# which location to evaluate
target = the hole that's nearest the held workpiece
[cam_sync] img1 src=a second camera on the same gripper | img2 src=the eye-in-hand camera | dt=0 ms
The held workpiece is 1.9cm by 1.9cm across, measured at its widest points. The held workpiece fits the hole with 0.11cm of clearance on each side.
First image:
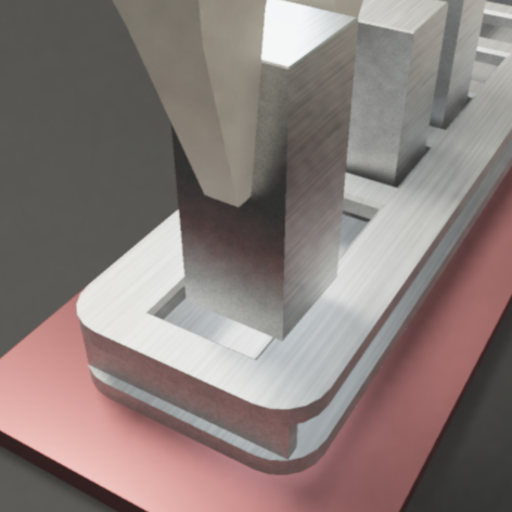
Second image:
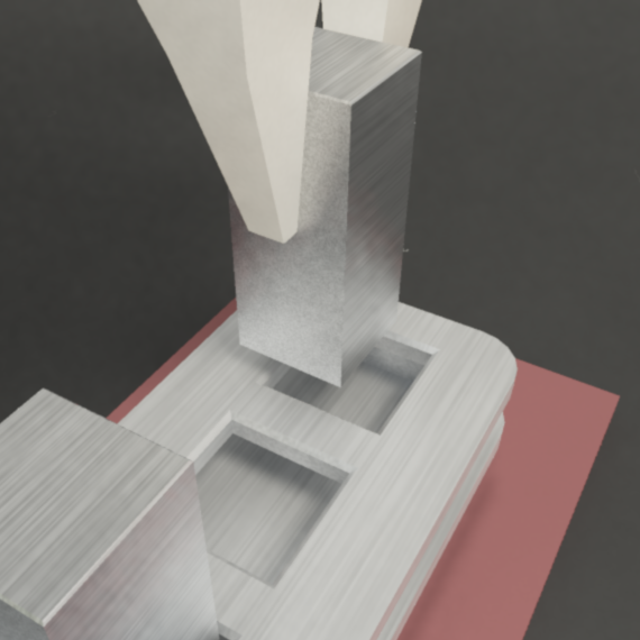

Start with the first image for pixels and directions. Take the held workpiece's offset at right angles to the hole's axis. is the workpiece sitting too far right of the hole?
yes
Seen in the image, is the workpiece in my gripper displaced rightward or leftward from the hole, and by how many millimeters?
Rightward, 5.0 mm
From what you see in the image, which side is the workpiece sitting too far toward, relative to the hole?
The right
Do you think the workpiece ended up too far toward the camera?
Yes
